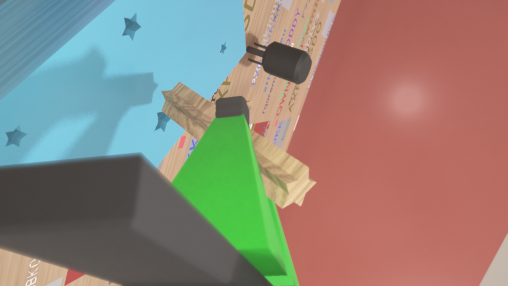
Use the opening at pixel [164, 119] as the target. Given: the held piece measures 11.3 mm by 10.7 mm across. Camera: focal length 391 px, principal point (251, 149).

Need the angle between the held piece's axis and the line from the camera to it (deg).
37

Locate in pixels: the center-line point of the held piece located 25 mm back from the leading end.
(217, 130)

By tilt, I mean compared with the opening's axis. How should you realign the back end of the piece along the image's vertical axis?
Tilt it up

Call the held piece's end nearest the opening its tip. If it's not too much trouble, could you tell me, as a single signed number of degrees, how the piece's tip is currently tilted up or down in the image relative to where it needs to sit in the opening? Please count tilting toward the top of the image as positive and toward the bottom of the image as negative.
+9°

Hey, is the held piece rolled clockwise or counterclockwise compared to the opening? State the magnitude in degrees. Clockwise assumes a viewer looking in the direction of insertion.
11° counterclockwise

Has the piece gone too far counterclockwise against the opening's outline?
Yes

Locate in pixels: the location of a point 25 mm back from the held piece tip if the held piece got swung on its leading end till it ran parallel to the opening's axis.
(240, 125)

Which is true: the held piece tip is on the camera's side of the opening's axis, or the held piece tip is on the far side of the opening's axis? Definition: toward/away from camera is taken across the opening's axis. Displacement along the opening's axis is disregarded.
Camera's side

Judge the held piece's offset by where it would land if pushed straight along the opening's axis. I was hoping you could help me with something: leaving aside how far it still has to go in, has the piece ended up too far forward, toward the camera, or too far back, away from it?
forward

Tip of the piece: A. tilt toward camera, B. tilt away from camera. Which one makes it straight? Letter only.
A

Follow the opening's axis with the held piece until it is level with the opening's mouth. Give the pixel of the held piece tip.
(152, 89)

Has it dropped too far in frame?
No

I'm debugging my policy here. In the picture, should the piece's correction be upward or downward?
Downward

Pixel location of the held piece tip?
(174, 98)

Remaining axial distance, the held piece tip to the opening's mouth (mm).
8.9 mm

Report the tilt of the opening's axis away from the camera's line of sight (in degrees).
60
